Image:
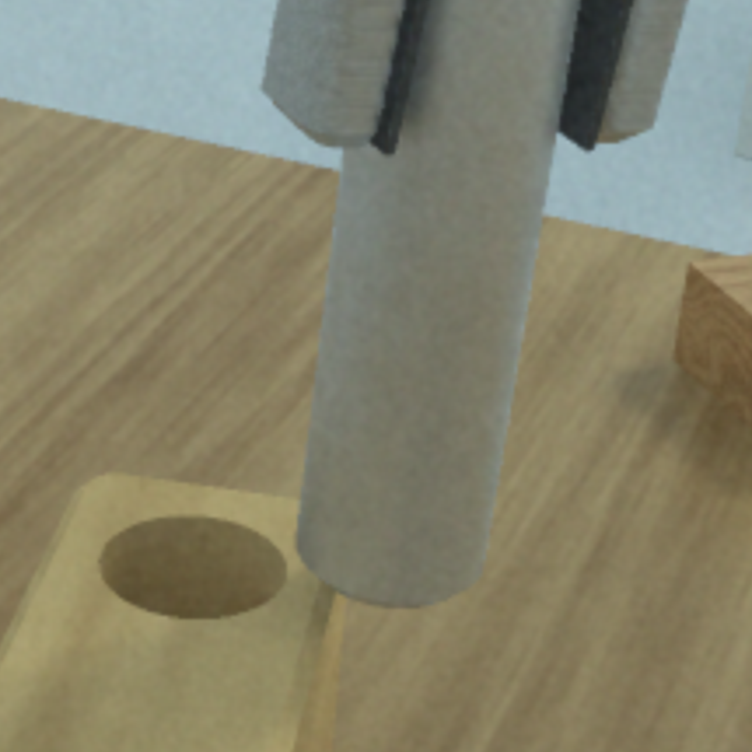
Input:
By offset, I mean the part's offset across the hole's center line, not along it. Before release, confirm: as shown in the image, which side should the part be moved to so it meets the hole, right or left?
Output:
Left

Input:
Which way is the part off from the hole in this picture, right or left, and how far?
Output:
Right, 20 mm

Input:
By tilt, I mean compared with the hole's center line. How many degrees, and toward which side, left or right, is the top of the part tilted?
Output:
2.2 degrees, right

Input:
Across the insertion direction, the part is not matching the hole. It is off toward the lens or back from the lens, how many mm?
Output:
Toward the lens, 4 mm.

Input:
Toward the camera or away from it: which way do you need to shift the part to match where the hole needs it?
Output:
Away
